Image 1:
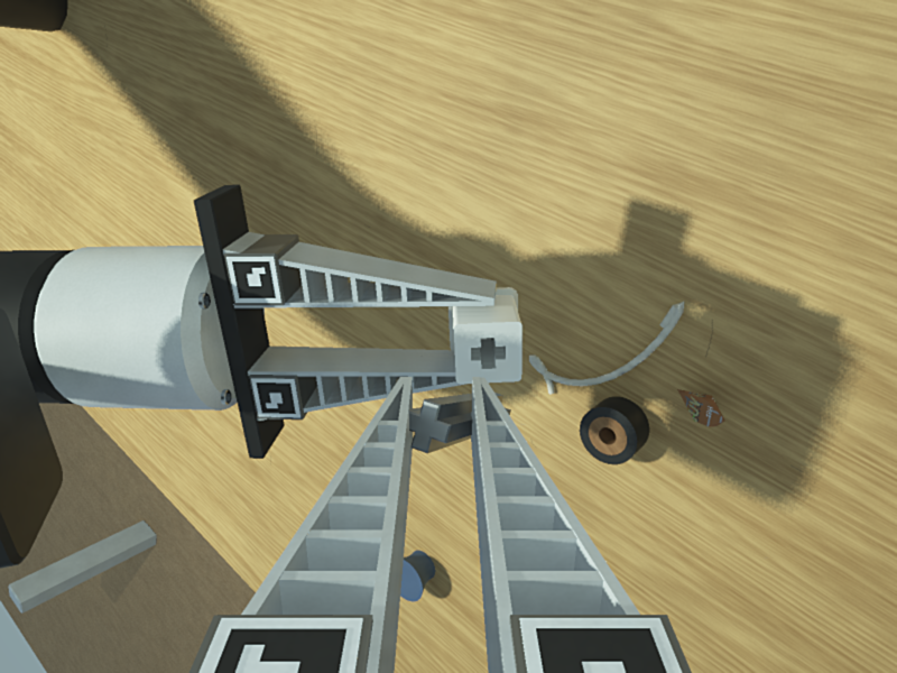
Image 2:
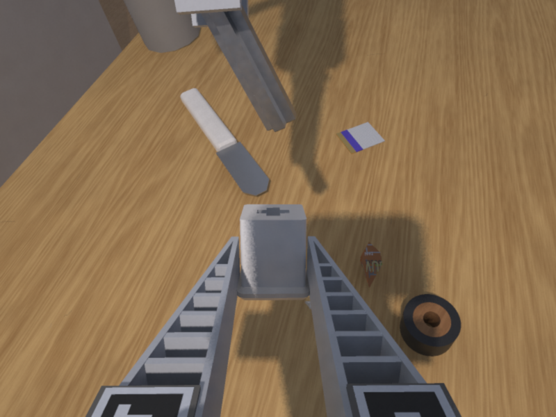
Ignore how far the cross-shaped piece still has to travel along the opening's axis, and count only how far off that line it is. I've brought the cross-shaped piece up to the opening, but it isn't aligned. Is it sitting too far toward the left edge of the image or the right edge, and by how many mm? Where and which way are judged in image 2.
The right edge, 2.8 mm

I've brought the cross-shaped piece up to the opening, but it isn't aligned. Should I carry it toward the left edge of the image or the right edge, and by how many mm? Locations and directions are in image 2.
The left edge, 2.8 mm

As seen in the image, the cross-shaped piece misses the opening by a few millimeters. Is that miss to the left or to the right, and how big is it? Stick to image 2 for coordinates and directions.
To the right, 2.8 mm

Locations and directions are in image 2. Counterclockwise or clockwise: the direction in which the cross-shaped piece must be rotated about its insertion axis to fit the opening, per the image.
counterclockwise

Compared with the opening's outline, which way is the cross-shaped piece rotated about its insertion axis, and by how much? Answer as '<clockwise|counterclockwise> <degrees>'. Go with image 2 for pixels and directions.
clockwise 14

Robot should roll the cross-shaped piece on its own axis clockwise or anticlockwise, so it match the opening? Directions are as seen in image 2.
anticlockwise

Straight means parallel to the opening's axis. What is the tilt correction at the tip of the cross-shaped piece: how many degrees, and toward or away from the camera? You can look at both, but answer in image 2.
21° toward the camera

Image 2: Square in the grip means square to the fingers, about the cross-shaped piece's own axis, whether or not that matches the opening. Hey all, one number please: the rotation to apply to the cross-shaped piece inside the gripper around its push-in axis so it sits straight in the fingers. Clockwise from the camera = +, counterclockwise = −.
-16°

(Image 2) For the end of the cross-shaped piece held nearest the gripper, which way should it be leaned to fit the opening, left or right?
right

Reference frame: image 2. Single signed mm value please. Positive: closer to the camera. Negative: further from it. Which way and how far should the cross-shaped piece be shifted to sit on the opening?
-0.8

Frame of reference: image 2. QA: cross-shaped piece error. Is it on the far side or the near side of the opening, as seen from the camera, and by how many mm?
Near side, 0.8 mm
